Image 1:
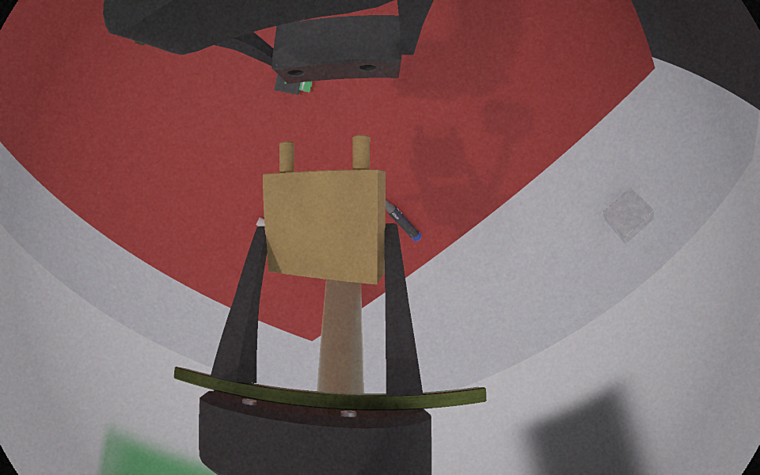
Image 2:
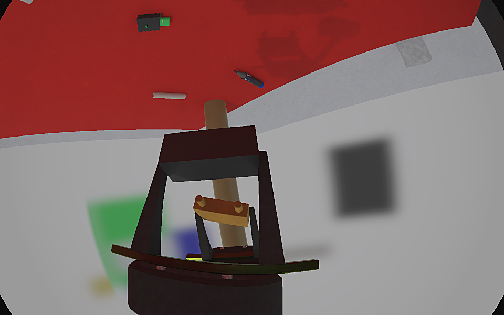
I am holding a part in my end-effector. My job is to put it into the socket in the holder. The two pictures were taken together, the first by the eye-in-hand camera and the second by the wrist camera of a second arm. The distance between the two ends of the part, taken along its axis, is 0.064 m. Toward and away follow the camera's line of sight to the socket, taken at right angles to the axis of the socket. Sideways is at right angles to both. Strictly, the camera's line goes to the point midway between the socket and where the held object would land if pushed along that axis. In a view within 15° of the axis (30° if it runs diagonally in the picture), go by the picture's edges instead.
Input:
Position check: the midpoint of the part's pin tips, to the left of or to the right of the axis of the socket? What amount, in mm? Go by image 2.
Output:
5.4 mm left
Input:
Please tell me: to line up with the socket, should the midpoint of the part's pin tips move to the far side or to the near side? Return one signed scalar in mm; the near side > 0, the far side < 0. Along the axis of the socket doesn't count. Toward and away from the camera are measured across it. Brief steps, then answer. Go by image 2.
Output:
Image 2: leading end at (217, 201), socket at (210, 169)
Image 1: leading end at (321, 138), socket at (330, 70)
Let g be the gap along the axis, d the offset away from image 2's camera, and s the offset to the right in image 2
s ≈ -5.4 mm
In image 2 it looks 29.8 mm out along the axis: 0.53 g - 0.85 d - 0.03 s = 29.8
In image 1 it looks 31.5 mm out along the axis: 0.92 g + 0.39 d + 0.08 s = 31.5
Solving: g = 39.1 mm, d = -10.5 mm
Answer: -10.5
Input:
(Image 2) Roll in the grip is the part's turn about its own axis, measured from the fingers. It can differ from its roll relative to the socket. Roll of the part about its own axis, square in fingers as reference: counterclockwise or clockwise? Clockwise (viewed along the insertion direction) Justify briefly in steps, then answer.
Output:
Across its leading end, its midline runs from (195, 197) to (241, 205)
Square in the fingers, that would run from (194, 202) to (241, 199)
So it's rolled about 13° counterclockwise
Answer: Counterclockwise
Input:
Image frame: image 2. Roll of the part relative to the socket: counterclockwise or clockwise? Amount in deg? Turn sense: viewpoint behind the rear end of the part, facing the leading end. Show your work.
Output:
Across its leading end, its midline runs from (195, 197) to (241, 205)
Matched to the socket, that would run from (194, 202) to (241, 199)
So it's rolled about 13° counterclockwise
Answer: 13° counterclockwise
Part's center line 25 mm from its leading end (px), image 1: (321, 192)
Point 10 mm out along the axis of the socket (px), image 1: (330, 87)
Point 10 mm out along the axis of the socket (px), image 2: (212, 175)
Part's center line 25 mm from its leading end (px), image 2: (221, 209)
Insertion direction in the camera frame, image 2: [0.00, -0.55, -0.83]
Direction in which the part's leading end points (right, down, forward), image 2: [0.00, -0.55, -0.83]
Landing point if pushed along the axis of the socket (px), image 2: (208, 183)
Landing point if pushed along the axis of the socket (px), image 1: (324, 61)
